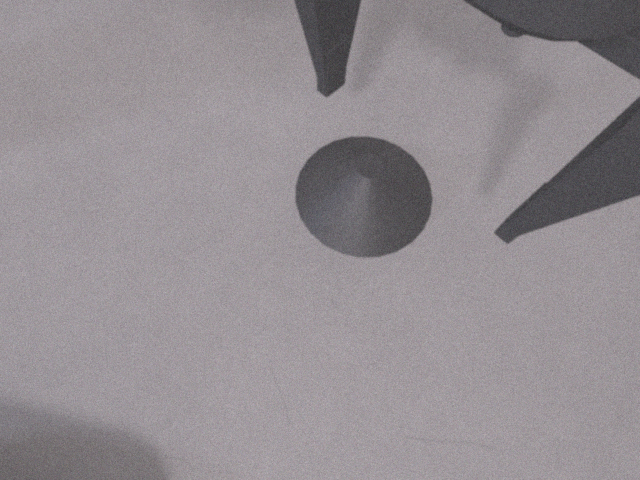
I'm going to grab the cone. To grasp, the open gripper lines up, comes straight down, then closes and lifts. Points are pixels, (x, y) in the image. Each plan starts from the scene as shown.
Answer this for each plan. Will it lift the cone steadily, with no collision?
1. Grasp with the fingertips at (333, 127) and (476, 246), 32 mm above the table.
No
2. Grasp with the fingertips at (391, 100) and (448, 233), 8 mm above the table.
No
